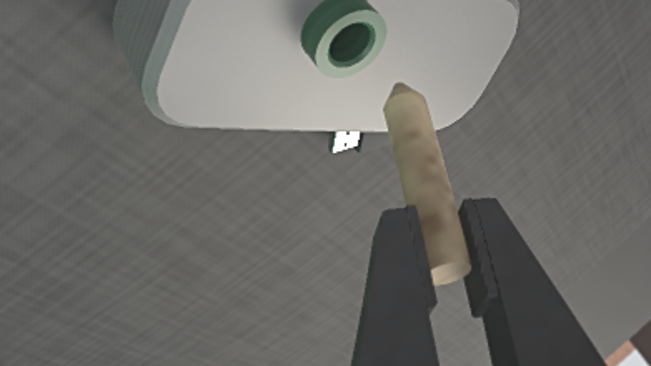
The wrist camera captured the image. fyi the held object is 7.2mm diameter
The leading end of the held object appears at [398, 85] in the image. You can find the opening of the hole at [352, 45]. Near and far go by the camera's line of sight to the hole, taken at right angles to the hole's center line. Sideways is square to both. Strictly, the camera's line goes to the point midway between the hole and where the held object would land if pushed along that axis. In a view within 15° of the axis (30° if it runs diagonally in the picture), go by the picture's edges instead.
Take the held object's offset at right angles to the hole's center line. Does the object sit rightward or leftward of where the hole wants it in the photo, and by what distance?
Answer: Rightward, 2 mm
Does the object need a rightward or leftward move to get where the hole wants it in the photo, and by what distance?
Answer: Leftward, 2 mm
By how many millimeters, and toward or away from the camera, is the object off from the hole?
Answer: 6 mm away from the camera.
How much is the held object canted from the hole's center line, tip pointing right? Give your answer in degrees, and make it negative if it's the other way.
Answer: 19.6
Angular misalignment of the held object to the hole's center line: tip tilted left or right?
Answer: Right
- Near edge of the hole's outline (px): [341, 33]
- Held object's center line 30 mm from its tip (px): [440, 245]
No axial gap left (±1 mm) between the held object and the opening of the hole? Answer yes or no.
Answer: No
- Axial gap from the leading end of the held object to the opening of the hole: 8 mm
